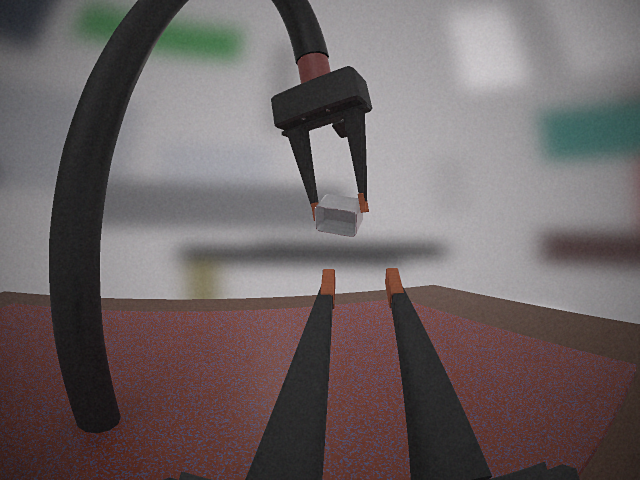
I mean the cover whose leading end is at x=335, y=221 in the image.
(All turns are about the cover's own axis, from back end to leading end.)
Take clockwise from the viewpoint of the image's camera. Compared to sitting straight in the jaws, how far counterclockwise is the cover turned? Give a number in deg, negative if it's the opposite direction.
-20

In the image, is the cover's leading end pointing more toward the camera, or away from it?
Toward

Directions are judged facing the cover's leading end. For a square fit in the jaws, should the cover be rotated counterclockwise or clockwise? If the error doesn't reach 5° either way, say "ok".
Counterclockwise

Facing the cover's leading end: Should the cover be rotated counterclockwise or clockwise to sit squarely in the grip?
Counterclockwise
